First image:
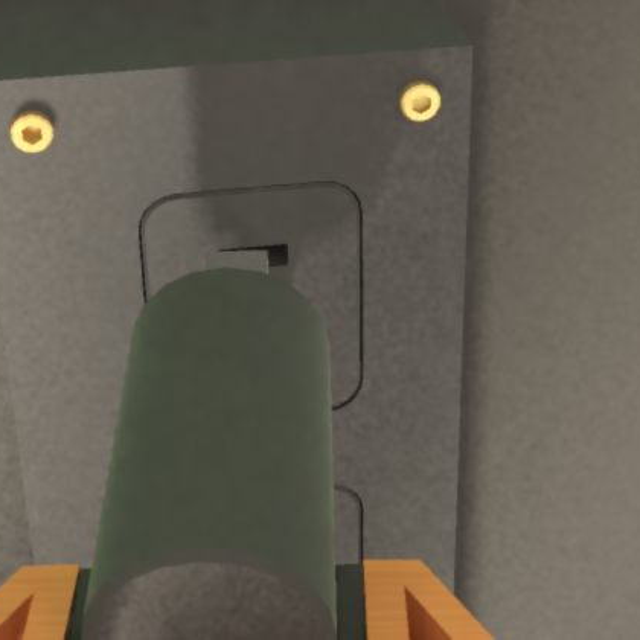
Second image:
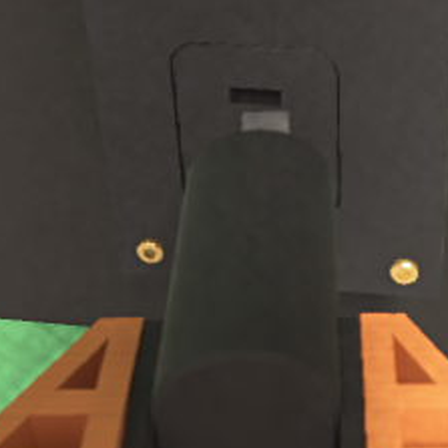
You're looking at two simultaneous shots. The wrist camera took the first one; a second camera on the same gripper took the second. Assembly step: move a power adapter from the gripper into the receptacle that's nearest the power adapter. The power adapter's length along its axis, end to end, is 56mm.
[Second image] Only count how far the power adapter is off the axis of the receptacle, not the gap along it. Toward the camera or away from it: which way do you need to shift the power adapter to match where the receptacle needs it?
Toward
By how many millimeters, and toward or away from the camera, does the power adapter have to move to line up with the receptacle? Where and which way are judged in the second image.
1 mm toward the camera.
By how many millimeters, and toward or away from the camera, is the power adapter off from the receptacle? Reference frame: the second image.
1 mm away from the camera.
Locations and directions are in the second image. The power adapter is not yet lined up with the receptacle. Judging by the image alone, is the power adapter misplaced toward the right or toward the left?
Toward the right
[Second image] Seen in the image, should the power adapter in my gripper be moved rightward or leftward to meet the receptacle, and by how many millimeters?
Leftward, 2 mm
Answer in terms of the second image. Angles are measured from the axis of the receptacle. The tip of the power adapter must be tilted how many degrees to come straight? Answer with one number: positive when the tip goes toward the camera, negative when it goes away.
+3.9°
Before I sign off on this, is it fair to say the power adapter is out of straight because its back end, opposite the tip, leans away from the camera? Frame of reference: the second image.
No
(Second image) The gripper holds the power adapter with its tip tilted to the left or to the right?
The tip is tilted to the left.
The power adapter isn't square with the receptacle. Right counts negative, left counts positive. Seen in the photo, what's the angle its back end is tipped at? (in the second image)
-7.6°
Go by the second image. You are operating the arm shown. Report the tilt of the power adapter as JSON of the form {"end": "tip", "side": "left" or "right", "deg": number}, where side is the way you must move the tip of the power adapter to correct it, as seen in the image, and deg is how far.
{"end": "tip", "side": "right", "deg": 7.6}
